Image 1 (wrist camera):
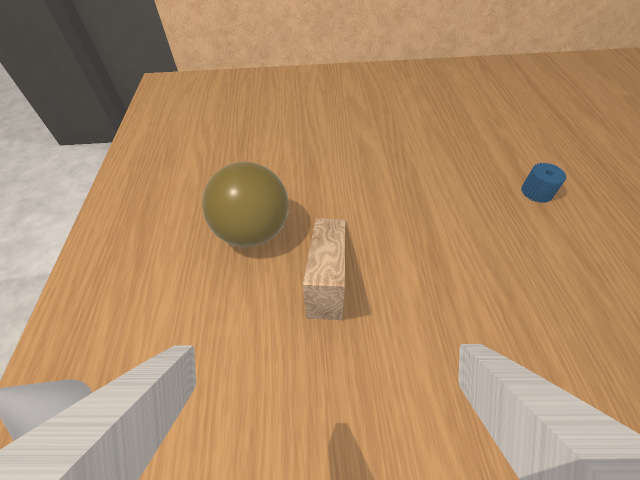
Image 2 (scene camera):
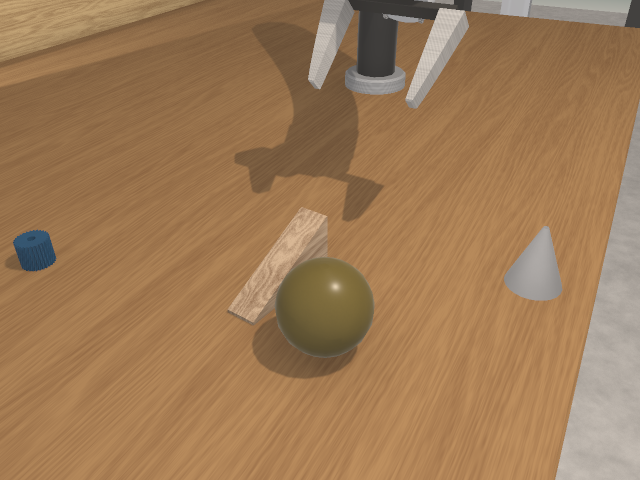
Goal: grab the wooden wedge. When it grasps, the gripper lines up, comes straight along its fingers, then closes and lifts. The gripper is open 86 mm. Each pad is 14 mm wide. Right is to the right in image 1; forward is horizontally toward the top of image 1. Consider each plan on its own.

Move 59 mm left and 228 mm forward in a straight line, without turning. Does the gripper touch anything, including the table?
No

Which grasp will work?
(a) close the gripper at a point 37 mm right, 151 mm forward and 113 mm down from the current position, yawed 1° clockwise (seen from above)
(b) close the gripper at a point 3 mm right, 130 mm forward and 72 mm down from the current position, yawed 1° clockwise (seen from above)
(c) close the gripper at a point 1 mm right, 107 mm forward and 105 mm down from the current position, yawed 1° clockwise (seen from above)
(c)

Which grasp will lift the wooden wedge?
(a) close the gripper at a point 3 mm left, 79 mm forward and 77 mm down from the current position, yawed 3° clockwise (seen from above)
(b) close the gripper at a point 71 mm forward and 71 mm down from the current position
(a)

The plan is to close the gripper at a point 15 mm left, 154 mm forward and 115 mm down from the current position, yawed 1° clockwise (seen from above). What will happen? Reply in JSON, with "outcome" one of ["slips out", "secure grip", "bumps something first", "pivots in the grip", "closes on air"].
{"outcome": "bumps something first"}

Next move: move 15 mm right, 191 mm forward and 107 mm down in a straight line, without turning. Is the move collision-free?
No

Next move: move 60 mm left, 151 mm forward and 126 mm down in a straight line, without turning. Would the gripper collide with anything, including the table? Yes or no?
Yes
